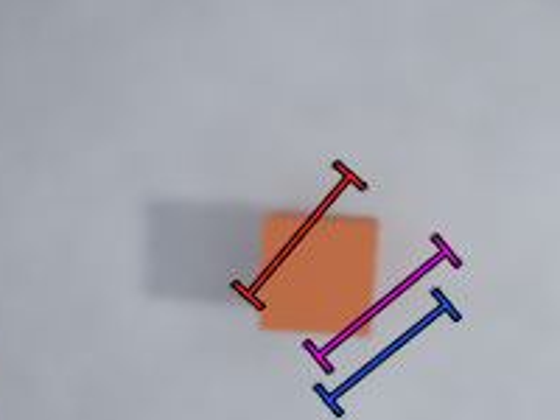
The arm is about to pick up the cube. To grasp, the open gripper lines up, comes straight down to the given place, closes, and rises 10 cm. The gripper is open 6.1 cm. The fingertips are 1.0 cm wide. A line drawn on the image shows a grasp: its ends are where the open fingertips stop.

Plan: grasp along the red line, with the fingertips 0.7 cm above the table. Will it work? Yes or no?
No
